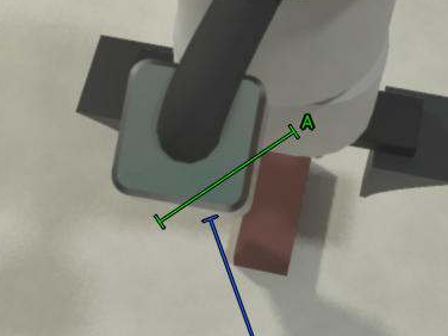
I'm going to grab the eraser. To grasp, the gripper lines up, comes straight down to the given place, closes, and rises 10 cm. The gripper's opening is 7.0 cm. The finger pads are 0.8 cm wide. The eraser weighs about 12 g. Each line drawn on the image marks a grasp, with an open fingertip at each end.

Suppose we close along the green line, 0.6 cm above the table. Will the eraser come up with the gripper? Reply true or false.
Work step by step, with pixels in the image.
Open fingertips: (159, 221) and (293, 131)
Way in: clear.
The fingers overlap it by 0.6 cm from their tips.
They only catch its edge, so the first finger pushes it aside.
Answer: false
